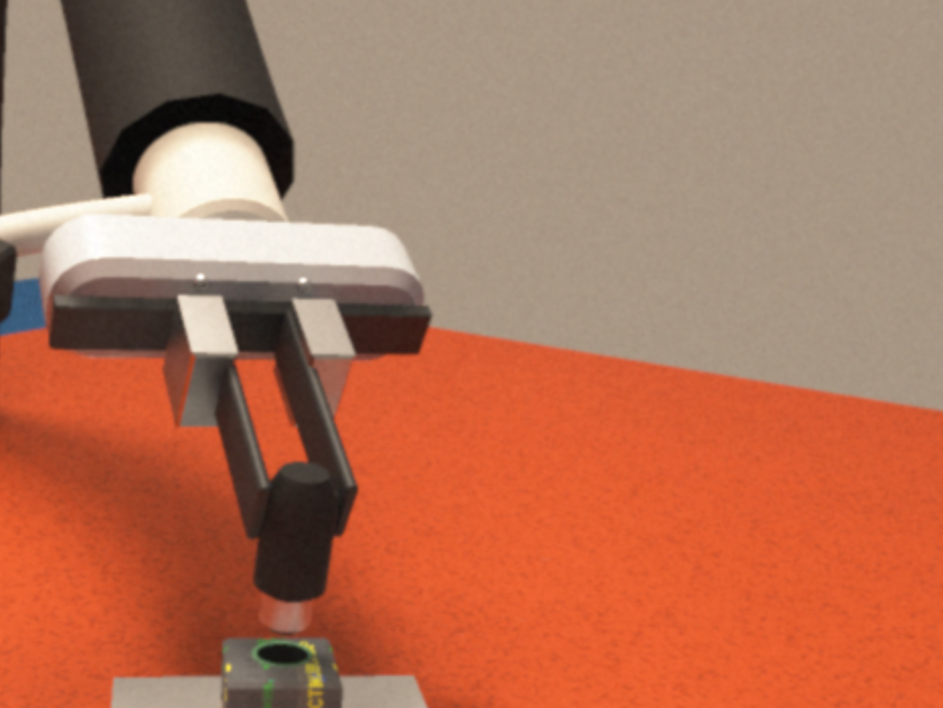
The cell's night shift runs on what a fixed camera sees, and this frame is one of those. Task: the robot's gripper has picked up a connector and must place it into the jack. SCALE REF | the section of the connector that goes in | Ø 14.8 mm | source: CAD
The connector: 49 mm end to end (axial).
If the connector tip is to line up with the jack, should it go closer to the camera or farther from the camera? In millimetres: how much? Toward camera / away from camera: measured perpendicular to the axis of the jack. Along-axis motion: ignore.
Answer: closer, 0.1 mm
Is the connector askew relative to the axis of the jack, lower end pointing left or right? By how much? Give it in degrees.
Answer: left, 5°
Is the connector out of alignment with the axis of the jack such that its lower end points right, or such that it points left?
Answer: left
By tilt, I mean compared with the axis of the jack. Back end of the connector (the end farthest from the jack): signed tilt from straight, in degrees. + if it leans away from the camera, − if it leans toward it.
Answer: -8°
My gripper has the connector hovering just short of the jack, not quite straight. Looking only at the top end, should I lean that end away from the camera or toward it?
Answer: Away from the camera.
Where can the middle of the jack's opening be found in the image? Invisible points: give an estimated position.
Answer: [282, 653]
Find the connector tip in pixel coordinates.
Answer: [283, 625]
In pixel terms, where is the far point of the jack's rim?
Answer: [282, 643]
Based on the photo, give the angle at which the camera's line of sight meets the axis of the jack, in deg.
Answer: 66°
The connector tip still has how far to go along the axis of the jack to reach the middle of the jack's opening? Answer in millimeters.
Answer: 8.8 mm
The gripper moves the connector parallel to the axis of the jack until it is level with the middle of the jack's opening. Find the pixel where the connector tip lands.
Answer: [282, 653]
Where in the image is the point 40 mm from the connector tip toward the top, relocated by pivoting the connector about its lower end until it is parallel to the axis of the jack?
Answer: [288, 493]
